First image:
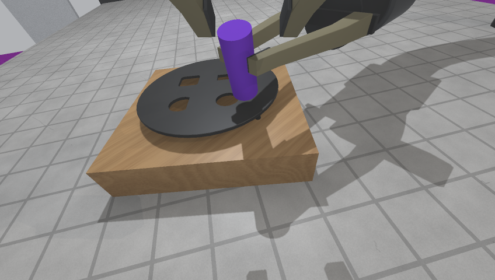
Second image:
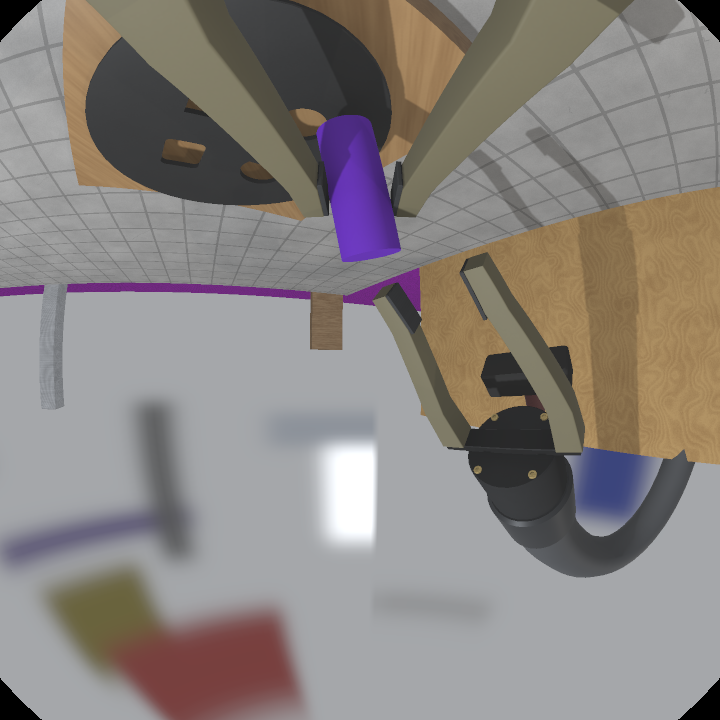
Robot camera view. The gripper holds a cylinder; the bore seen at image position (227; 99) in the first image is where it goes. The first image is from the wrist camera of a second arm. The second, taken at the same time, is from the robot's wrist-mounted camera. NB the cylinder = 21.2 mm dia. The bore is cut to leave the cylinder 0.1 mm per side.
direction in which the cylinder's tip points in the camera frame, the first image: [0.12, 0.48, 0.87]
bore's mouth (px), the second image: (302, 125)
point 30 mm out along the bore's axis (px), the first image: (220, 67)
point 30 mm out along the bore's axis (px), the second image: (296, 178)
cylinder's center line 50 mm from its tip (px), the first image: (234, 33)
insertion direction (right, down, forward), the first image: [0.10, 0.71, 0.70]
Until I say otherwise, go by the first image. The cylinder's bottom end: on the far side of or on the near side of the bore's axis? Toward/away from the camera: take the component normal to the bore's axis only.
near side
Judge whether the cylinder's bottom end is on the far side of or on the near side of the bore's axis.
near side
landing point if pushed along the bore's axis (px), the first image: (246, 102)
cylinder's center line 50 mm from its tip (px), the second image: (370, 248)
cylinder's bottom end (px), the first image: (245, 90)
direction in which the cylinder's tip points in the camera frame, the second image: [-0.19, -0.96, -0.20]
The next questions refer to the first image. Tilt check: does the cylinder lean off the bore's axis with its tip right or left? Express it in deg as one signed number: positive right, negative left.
3
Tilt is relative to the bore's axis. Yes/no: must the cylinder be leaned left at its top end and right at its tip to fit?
no
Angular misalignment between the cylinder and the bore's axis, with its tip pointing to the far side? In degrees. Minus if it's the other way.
16
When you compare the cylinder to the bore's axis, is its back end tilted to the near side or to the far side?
near side
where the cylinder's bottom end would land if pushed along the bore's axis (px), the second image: (344, 111)
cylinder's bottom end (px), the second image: (344, 129)
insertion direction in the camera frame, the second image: [0.00, -1.00, 0.00]
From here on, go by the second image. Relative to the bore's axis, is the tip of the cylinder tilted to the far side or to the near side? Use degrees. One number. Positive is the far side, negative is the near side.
-10
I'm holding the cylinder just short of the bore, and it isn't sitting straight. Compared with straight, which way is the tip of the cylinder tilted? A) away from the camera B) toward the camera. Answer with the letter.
B
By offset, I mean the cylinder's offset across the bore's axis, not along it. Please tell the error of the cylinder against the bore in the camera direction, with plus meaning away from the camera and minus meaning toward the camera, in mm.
-10.4 mm
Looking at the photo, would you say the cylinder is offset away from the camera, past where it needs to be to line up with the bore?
No
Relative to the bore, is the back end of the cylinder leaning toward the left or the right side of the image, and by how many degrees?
Toward the right side, 13 degrees
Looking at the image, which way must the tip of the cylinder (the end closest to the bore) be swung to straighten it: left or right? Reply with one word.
right
